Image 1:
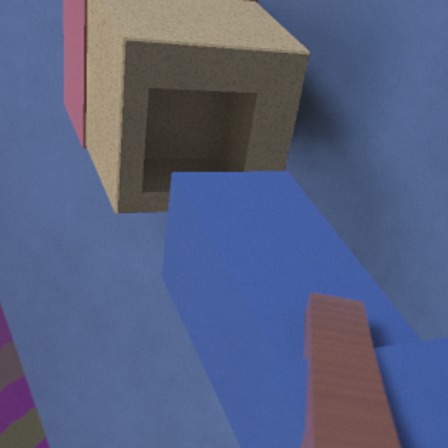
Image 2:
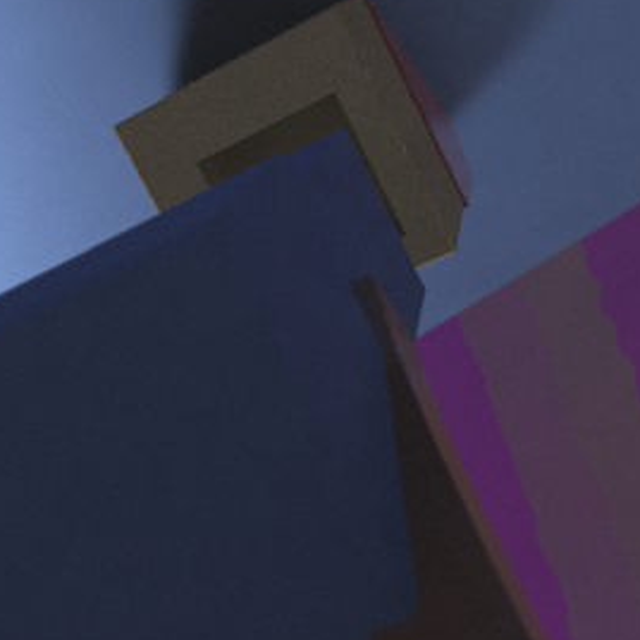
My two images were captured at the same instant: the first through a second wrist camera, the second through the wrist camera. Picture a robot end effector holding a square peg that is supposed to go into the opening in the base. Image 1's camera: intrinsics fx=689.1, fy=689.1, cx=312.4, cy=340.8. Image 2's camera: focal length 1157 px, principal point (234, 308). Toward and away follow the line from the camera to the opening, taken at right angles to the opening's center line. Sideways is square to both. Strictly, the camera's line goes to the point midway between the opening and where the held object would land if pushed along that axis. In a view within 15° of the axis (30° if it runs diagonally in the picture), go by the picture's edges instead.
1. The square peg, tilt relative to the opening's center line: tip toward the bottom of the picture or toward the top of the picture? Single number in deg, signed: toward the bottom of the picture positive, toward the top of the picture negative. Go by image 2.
0

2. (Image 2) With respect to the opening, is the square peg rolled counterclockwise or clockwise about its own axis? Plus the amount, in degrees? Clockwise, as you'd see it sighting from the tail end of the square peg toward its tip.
0°

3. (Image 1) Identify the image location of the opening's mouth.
(198, 143)

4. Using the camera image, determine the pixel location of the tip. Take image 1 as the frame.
(223, 224)

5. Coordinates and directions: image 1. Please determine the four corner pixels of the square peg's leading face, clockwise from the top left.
(171, 172), (287, 171), (266, 268), (161, 276)

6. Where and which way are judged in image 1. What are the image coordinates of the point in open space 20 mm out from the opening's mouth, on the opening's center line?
(219, 174)

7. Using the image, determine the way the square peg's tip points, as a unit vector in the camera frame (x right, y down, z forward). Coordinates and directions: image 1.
[-0.41, -0.65, 0.64]

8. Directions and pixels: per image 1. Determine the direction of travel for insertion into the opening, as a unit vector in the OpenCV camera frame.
[-0.41, -0.65, 0.64]

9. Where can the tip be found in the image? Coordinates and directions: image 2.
(304, 247)

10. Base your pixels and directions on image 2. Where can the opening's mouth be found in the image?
(300, 198)

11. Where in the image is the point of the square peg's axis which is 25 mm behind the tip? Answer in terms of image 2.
(281, 284)

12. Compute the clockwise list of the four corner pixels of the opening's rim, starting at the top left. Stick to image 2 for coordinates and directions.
(196, 163), (334, 91), (406, 235), (268, 299)

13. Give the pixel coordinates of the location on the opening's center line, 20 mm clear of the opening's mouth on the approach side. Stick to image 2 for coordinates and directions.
(283, 219)

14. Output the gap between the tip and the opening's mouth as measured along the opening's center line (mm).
38.1

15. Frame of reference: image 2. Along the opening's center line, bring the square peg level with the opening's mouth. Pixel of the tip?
(333, 203)

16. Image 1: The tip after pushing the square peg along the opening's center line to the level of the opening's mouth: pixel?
(184, 160)

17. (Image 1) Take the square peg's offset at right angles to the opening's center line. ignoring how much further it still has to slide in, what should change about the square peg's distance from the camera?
make it closer

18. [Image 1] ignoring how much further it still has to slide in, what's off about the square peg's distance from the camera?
it's too far
